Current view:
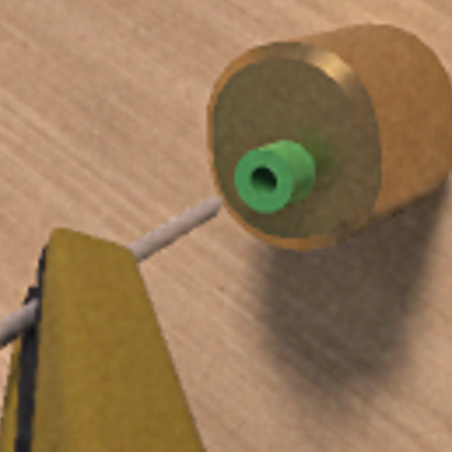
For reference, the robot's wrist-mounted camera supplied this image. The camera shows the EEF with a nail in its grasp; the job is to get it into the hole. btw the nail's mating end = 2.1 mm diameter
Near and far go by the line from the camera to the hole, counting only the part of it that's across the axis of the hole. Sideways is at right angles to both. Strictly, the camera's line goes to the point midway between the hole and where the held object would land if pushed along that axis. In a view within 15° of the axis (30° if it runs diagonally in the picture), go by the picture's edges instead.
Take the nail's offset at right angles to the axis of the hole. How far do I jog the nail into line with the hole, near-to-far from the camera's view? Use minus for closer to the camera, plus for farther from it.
+1.3 mm
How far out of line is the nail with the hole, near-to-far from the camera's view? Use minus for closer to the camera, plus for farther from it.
-1.3 mm
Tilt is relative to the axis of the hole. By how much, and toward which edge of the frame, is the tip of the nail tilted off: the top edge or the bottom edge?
5° toward the top edge
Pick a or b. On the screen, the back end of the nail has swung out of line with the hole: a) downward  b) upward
a
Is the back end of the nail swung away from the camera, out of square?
No
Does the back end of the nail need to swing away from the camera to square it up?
Yes
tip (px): (222, 200)
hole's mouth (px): (263, 180)
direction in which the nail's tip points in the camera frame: [0.48, -0.17, 0.86]
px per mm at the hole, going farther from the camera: 7.5
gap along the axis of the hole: 11.9 mm
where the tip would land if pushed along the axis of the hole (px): (273, 181)
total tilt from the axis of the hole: 7 degrees
